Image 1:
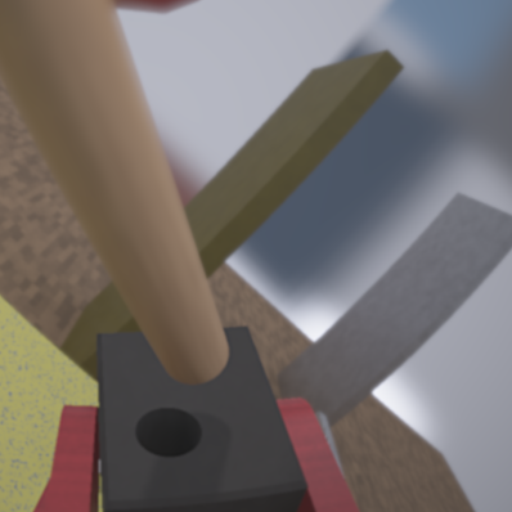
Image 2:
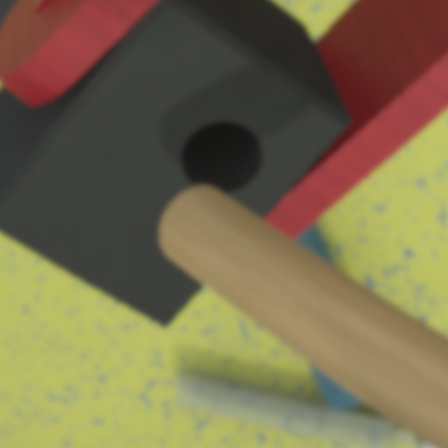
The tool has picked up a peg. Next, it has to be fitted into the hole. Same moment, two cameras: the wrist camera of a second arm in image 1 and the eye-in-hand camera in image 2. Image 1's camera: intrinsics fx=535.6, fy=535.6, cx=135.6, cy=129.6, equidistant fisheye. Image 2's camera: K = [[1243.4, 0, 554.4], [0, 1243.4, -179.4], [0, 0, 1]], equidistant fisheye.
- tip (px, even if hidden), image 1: (196, 357)
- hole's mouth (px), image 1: (168, 431)
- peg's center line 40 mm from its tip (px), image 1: (78, 91)
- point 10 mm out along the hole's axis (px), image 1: (173, 378)
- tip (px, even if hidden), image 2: (189, 220)
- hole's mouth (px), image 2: (222, 158)
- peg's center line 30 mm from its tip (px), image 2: (415, 375)
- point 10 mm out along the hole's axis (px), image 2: (238, 212)
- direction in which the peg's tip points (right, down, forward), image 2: [-0.76, -0.18, 0.63]
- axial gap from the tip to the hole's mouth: 10.0 mm
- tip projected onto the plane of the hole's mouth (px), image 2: (176, 165)
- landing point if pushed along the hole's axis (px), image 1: (190, 410)

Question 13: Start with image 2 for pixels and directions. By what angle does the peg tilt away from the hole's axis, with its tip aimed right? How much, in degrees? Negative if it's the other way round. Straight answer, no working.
-27

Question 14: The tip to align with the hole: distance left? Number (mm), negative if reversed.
-4.6

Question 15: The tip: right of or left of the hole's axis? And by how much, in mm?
left, 4.6 mm

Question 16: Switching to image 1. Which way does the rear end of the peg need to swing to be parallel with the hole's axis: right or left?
right

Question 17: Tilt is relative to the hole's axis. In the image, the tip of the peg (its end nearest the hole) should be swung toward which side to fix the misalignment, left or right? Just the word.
left

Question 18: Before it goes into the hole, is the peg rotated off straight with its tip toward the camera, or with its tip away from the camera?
It's rotated with its tip away from the camera.

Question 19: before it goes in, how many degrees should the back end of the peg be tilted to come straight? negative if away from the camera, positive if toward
-24°
